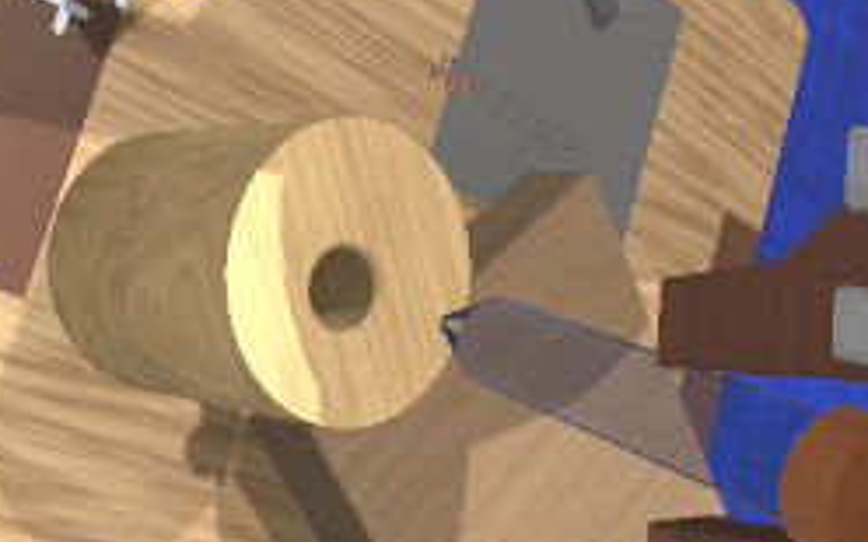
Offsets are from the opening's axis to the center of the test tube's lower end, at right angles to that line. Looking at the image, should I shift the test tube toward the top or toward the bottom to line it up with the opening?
Shift it toward the top of the image.

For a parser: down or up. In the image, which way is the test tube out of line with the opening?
down

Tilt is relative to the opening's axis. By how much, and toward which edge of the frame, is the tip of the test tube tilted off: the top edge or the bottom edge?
9.9° toward the top edge

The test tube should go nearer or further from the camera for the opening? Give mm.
Further, 7.8 mm.

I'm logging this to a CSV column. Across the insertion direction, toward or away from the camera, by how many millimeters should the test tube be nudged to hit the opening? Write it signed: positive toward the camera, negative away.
-7.8

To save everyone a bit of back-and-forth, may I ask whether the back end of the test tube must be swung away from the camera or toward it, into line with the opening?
Away

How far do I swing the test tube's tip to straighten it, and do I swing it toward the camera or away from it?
7.3°, toward the camera

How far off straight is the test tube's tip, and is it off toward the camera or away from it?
7.3°, away from the camera
